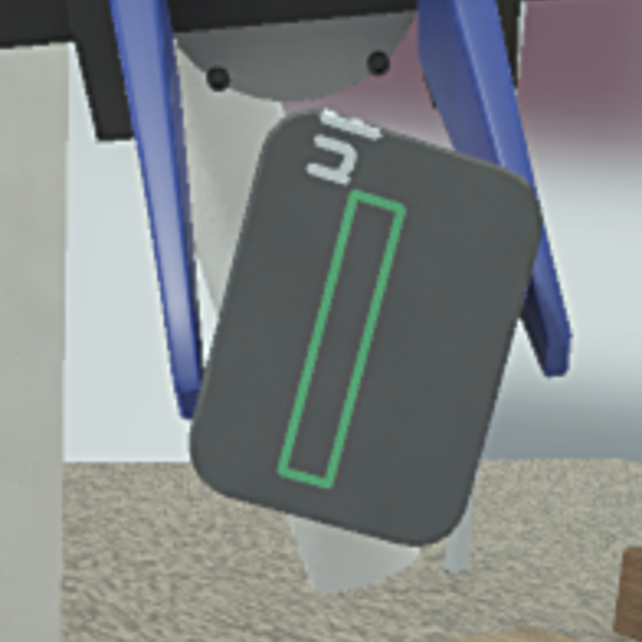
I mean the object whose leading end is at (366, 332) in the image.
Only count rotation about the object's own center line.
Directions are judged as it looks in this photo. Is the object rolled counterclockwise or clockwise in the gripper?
clockwise
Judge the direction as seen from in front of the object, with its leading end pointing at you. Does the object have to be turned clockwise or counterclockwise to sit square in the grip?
counterclockwise
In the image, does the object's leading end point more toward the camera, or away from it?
toward
